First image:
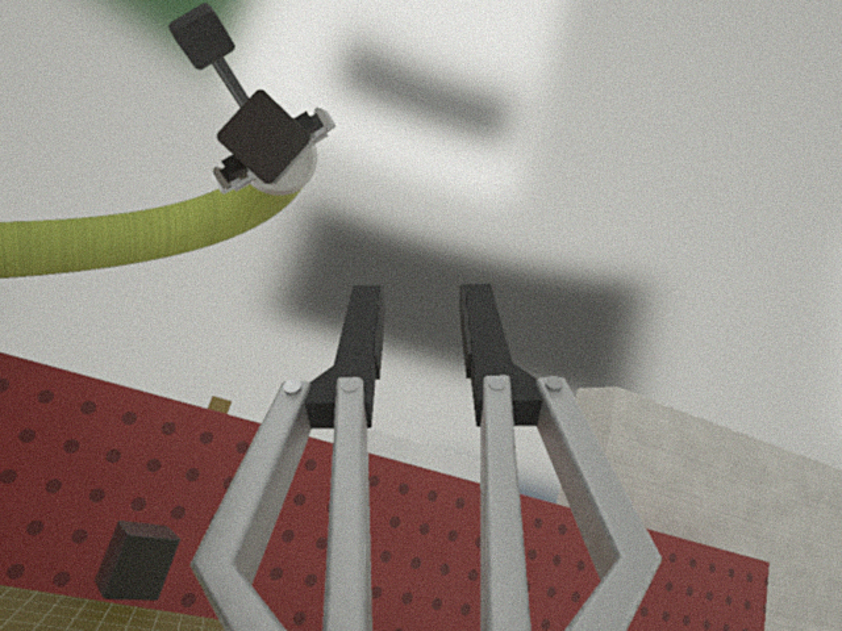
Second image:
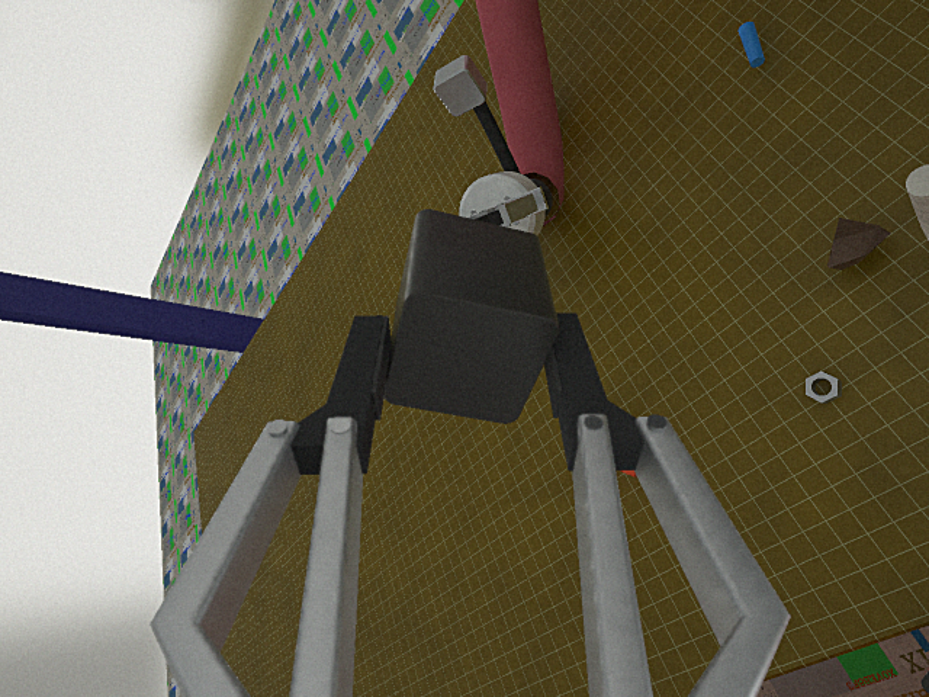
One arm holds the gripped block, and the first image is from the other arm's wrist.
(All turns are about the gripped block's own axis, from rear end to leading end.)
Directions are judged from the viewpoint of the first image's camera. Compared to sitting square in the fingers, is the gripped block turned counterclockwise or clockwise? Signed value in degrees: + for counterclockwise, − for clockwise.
15

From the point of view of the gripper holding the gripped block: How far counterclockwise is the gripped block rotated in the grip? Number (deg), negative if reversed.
-15

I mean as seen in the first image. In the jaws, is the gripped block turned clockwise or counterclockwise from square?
counterclockwise
